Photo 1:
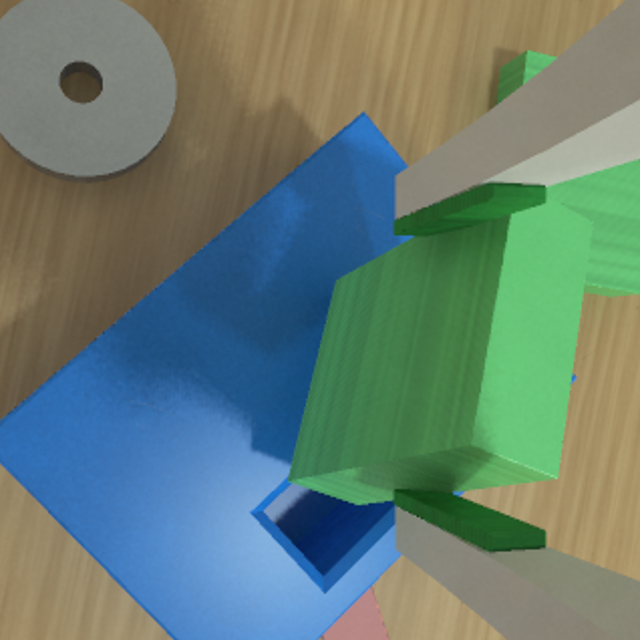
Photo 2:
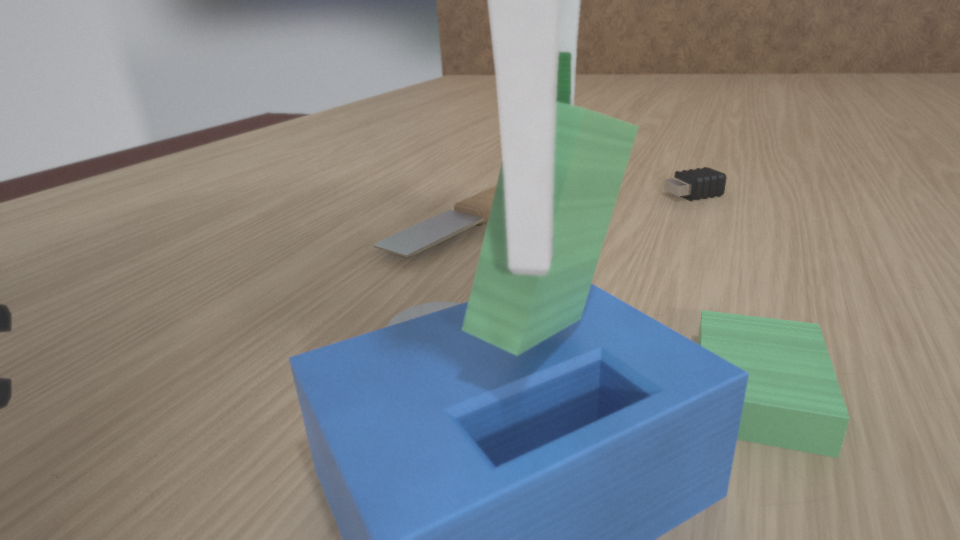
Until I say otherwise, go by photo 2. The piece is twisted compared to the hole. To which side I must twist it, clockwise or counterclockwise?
Clockwise
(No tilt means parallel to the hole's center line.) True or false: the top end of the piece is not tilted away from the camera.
False
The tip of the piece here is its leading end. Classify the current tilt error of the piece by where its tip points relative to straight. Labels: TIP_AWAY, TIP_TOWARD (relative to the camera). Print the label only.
TIP_TOWARD
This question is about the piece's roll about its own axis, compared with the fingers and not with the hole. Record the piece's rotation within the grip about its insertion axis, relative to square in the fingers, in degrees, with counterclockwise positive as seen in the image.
-20.9°
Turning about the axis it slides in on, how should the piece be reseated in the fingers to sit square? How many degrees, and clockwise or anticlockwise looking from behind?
20.9 degrees anticlockwise
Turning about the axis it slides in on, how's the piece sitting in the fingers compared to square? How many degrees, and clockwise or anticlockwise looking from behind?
20.9 degrees clockwise
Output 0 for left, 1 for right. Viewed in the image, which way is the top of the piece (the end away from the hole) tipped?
1
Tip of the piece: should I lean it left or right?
Right.
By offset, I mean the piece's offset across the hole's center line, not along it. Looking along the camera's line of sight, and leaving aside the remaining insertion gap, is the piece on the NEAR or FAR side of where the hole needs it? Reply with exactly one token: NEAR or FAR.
FAR
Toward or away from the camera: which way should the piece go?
Toward the camera
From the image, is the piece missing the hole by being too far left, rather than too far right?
Yes
